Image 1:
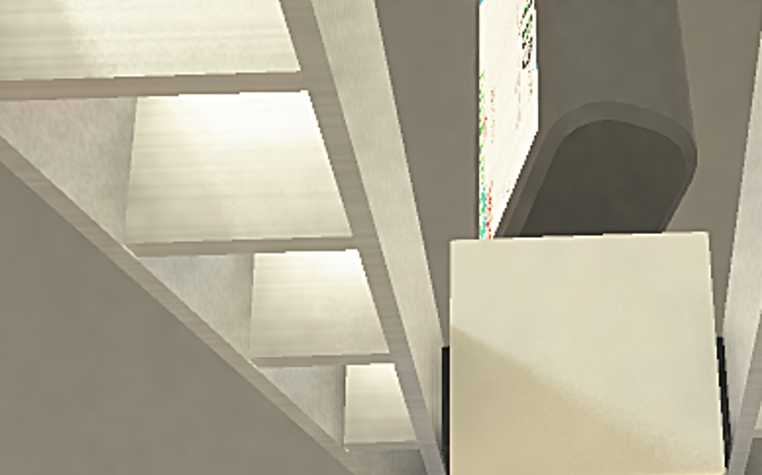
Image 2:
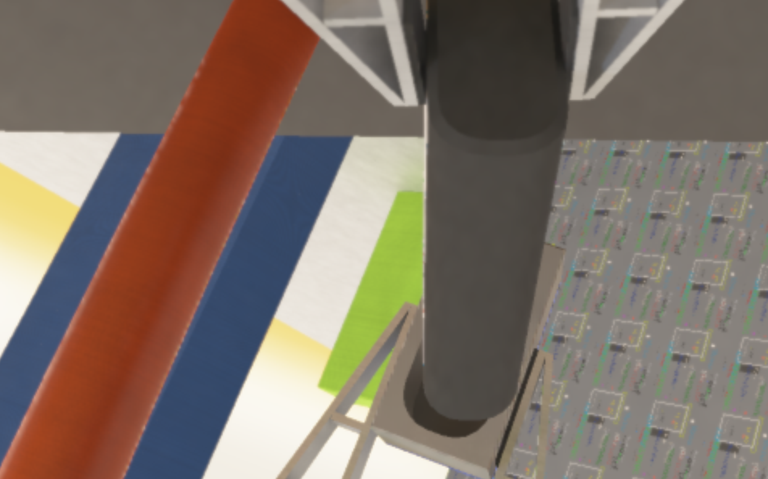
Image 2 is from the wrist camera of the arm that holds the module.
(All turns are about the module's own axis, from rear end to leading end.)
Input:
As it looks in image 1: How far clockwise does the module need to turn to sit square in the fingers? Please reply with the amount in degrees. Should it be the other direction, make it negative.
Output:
-1
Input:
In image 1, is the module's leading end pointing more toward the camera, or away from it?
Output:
toward
